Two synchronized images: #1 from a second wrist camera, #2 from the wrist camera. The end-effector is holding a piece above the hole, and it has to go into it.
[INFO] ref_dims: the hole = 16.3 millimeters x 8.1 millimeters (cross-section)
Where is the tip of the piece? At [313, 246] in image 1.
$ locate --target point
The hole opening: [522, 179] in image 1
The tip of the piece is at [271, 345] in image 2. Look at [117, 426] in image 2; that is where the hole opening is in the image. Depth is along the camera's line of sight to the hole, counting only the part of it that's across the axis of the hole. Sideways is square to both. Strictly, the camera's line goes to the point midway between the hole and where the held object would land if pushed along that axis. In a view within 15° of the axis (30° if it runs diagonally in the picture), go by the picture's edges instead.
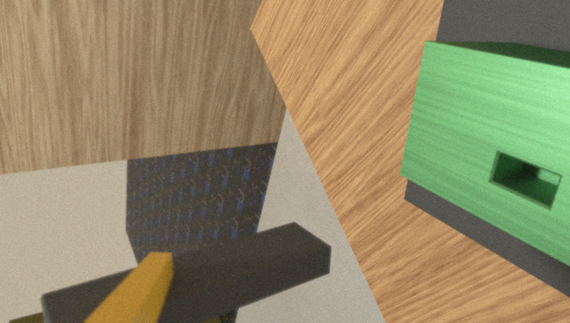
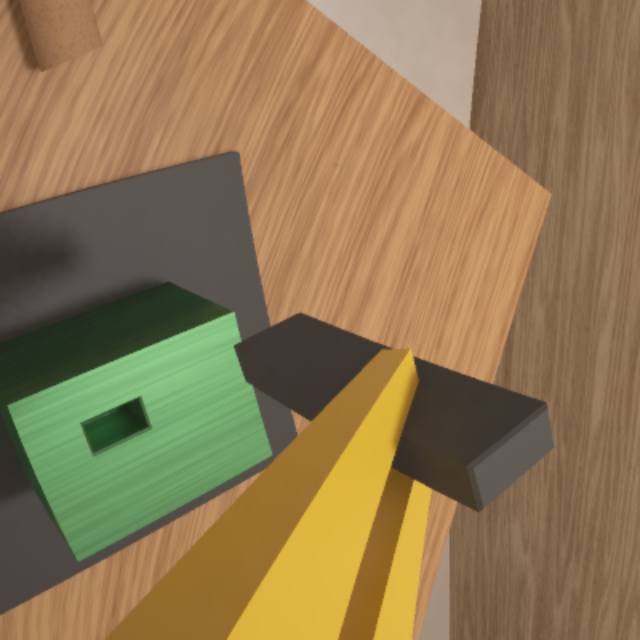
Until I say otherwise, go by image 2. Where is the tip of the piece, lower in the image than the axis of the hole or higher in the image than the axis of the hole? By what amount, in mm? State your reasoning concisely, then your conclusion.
Tip at [271, 345], hole at [117, 426]
Gap along the axis ≈ 44.2 mm
Pushed straight in, it lands at [179, 300]
Its miss has a component of 138.6 px toward the top of the picture
Scale that way ≈ 4.01 px/mm
Offset = 138.6 / 4.01 = 34.6 mm
Answer: Higher, 34.6 mm
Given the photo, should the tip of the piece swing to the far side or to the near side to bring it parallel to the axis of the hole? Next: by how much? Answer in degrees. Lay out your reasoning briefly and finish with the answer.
If it were straight, the piece would be seen about 36° from end-on
It's seen about 33° from end-on
Its tail end leans 36 - 33 = 3° to the near side, so its tip points to the far side
Answer: Near side, 3°
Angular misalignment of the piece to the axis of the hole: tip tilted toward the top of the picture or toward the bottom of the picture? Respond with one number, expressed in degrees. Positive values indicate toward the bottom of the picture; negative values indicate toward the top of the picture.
-2
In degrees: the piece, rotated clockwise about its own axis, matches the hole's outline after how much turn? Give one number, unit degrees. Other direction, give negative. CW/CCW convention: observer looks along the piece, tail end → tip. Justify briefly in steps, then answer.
Across its tip, its midline runs from [240, 361] to [301, 330]
Matched to the hole, that would run from [239, 359] to [302, 332]
So it's rolled about 4° counterclockwise
Answer: 4
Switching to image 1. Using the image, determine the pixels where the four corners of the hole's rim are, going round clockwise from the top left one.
[498, 153], [559, 176], [548, 207], [490, 180]
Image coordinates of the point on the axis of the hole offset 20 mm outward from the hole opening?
[472, 191]
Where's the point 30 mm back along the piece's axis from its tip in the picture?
[209, 280]
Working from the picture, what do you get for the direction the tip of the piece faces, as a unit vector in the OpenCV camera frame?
[0.82, -0.15, 0.55]
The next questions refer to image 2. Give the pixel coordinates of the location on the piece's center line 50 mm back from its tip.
[445, 427]
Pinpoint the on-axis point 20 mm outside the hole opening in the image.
[148, 457]
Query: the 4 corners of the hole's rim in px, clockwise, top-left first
[83, 424], [139, 398], [149, 427], [94, 453]
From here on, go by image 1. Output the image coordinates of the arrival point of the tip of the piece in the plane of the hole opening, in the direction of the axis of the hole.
[427, 215]
